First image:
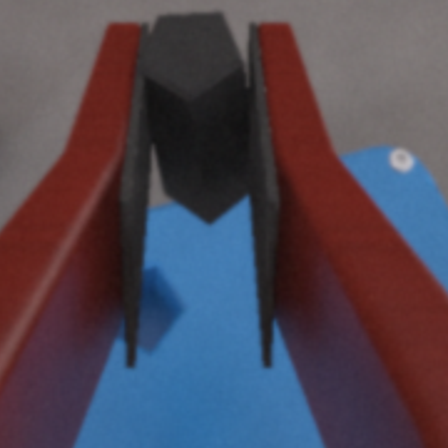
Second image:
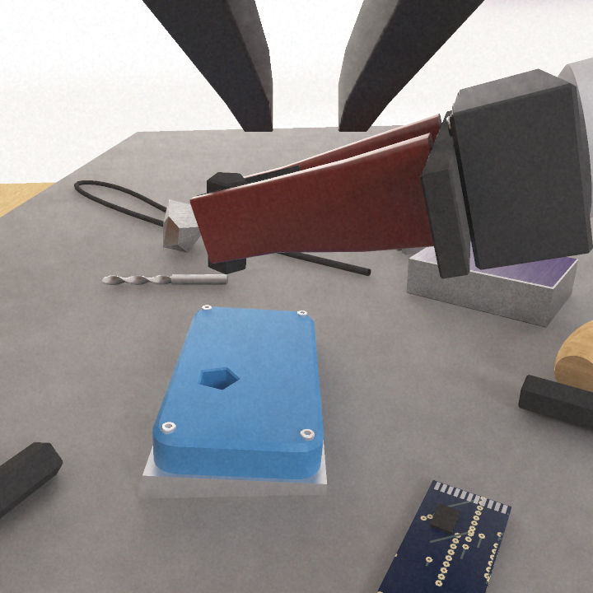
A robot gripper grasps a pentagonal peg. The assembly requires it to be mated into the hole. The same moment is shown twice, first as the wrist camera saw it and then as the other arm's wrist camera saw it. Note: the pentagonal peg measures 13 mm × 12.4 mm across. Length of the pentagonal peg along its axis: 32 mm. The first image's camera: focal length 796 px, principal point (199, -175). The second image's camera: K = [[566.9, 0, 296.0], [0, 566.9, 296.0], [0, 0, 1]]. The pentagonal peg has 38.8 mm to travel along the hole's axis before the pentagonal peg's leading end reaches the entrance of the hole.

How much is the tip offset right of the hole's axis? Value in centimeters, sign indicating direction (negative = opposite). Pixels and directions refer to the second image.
+0.3

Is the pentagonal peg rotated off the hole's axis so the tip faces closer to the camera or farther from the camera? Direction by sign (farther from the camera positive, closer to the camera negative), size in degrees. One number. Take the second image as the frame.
+7

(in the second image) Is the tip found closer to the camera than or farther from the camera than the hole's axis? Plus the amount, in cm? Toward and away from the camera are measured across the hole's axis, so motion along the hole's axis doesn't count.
Farther, 1.0 cm

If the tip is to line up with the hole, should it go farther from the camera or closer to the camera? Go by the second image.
Closer

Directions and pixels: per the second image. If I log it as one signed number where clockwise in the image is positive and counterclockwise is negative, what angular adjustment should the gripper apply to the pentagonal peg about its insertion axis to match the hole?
-16°
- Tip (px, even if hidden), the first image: (209, 180)
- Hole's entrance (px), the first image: (141, 305)
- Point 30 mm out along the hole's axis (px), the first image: (138, 218)
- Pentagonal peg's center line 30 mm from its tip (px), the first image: (190, 57)
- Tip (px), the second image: (227, 266)
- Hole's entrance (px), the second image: (217, 377)
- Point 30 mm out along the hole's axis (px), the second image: (219, 301)
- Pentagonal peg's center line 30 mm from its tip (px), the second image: (227, 183)
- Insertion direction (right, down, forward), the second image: [-0.07, 0.91, 0.40]
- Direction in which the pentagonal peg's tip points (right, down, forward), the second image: [-0.07, 0.86, 0.51]
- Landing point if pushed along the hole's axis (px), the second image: (225, 363)
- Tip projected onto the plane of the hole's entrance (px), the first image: (201, 297)
